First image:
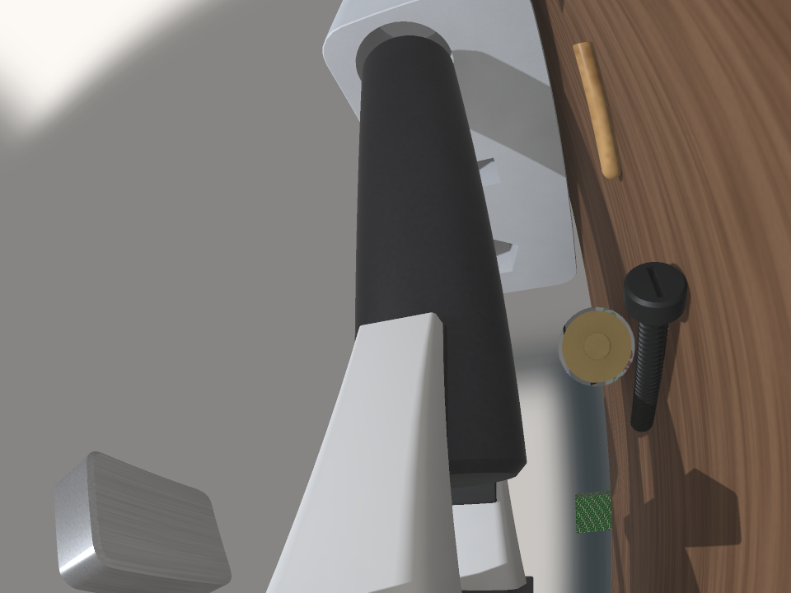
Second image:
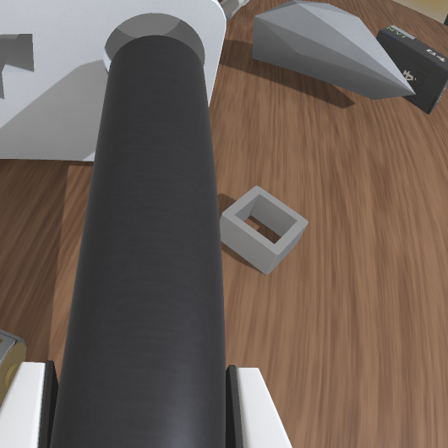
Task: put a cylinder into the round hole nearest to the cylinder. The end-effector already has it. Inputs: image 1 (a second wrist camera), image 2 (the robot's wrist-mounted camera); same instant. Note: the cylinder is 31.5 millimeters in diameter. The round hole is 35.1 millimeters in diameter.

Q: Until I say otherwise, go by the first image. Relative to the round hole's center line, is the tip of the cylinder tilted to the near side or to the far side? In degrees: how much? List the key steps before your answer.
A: If it were straight, the cylinder would be seen about 29° from end-on
It's seen about 32° from end-on
Its rear end leans 32 - 29 = 3° to the far side, so its tip points to the near side
=> 3° to the near side

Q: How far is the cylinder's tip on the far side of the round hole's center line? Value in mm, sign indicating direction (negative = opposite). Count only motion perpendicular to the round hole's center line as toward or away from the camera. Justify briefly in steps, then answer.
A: The first image: tip at (408, 72), round hole at (404, 64)
The second image: tip at (156, 73), round hole at (154, 58)
Let g be the gap along the axis, d the offset away from the first image's camera, and s the offset to the right in the first image
s ≈ 1.5 mm
In the first image it looks 2.5 mm out along the axis: 0.48 g + 0.88 d - 0.01 s = 2.5
In the second image it looks 5.1 mm out along the axis: 0.44 g - 0.57 d + 0.69 s = 5.1
Solving: g = 7.6 mm, d = -1.3 mm
=> -1.3

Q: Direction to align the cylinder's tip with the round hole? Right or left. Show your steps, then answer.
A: Tip at (408, 72), round hole at (404, 64)
Gap along the axis ≈ 7.6 mm
Pushed straight in, it lands at (408, 62)
Its miss has a component of 4.1 px right
Scale that way ≈ 2.82 px/mm
Offset = 4.1 / 2.82 = 1.5 mm
=> Left

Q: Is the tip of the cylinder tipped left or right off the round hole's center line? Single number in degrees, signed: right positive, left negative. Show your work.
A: Tip at (408, 72)
50 mm back along its center line: (418, 171)
If it were straight, that would be at (401, 165)
The difference has a component of 17.5 px right
At about 3.81 px/mm, that's 17.5 / 3.81 = 4.6 mm
Its rear end leans asin(4.6 / 50) = 5° that way, so its tip points left
=> -5
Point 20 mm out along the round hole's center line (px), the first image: (401, 93)
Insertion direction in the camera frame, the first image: [0.06, -0.85, 0.53]
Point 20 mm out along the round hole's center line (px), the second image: (158, 86)
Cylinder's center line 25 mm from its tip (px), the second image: (155, 116)
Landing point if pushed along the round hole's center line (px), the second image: (155, 63)

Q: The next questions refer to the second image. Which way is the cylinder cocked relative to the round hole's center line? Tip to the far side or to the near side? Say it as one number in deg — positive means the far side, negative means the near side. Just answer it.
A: -3

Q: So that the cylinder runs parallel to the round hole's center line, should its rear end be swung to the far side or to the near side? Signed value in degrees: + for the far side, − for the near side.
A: -3
